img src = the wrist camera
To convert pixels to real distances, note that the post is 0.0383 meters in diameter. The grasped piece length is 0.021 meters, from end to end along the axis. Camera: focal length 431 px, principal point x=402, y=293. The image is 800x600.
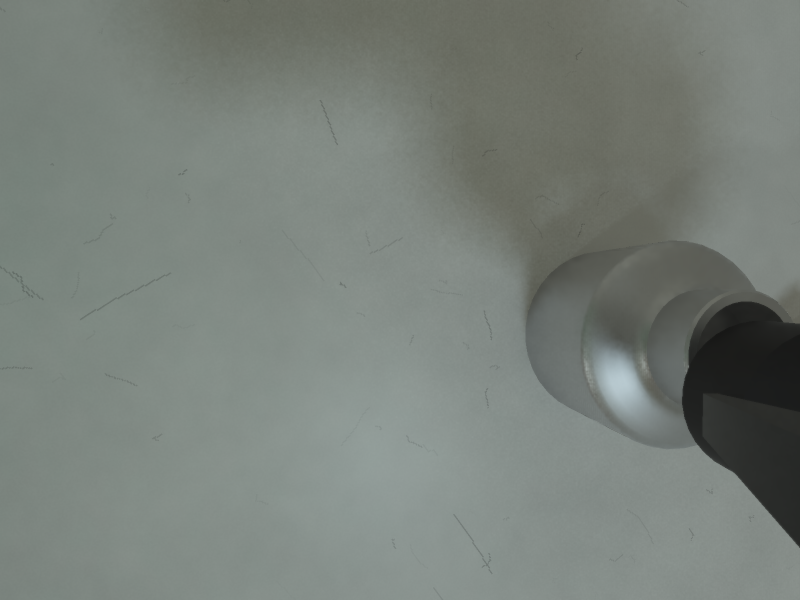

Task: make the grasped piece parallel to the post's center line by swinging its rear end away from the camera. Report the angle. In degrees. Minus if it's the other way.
8
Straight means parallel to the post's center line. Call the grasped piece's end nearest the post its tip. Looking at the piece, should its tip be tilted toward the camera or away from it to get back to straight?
toward
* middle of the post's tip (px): x=745, y=356
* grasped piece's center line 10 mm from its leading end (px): x=791, y=407
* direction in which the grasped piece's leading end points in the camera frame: [0.01, -0.01, 1.00]
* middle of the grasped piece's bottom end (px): x=759, y=398
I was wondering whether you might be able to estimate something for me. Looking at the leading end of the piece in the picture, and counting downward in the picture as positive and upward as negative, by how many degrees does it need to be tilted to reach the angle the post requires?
+2°
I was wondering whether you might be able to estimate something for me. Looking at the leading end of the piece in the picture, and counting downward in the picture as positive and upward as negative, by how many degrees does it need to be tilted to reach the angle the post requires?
+2°
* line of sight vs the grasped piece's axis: 40°
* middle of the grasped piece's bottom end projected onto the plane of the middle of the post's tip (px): x=746, y=394
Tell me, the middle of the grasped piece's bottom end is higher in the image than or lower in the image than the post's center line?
lower
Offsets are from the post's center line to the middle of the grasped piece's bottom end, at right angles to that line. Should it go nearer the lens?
Yes
